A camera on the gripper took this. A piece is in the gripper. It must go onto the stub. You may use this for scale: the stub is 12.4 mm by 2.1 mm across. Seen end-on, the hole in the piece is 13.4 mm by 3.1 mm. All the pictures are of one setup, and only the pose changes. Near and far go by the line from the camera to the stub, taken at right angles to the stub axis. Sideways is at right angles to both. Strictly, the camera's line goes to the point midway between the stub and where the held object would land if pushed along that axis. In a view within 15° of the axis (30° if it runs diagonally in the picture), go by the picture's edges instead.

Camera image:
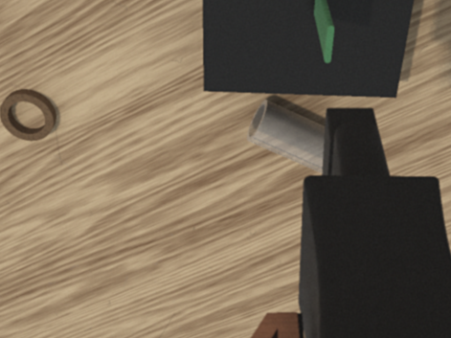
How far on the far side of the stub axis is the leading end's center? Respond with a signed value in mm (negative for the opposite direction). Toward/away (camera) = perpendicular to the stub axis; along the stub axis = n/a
+0.3
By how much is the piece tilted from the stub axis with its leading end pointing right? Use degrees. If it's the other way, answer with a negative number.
+2
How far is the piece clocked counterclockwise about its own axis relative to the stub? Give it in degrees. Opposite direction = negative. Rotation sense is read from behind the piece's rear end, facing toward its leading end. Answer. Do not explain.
+3
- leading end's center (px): (346, 146)
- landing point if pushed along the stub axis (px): (323, 47)
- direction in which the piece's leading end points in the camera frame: [0.03, -0.59, 0.81]

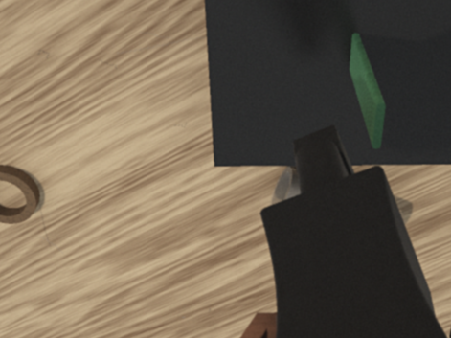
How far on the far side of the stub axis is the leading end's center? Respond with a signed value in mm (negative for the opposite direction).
+6.3
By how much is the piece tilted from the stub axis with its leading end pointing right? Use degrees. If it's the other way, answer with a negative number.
-2
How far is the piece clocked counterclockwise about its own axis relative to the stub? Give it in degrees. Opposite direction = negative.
+23
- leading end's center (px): (328, 168)
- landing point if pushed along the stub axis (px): (327, 162)
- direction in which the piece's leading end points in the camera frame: [-0.01, -0.50, 0.87]

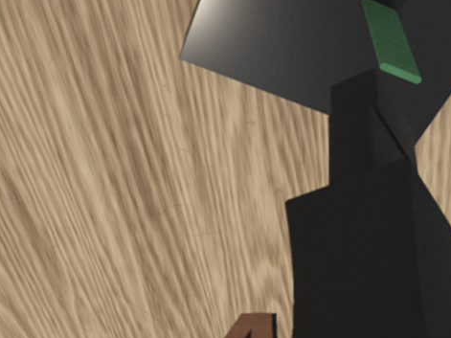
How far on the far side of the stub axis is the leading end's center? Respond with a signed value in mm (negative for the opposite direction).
-10.5
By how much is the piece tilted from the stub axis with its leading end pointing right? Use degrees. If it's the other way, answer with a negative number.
+6
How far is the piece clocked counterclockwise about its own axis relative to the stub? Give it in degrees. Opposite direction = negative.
-35
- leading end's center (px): (372, 109)
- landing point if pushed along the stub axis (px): (358, 50)
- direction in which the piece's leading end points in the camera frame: [0.07, -0.74, 0.67]

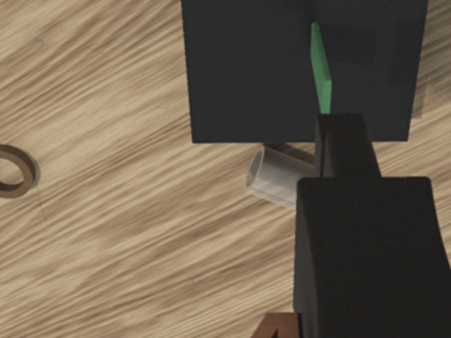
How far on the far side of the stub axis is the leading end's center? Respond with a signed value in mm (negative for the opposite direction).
0.0
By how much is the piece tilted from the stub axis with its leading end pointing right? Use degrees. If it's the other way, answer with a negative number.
0
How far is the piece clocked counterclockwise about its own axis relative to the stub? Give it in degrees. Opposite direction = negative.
0
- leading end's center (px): (337, 152)
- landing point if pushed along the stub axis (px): (326, 100)
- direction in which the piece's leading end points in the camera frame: [0.00, -0.57, 0.82]

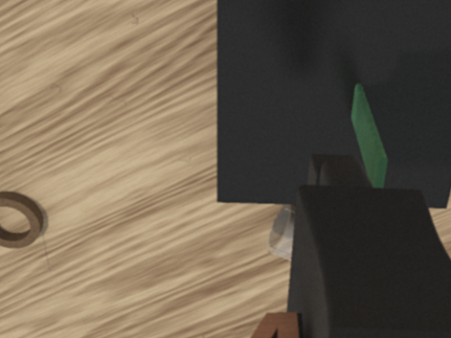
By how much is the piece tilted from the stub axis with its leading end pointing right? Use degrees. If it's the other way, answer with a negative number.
-4
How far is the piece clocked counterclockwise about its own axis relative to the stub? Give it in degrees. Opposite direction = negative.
-1
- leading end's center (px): (328, 194)
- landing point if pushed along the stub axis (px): (326, 185)
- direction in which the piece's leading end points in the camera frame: [-0.02, -0.38, 0.93]
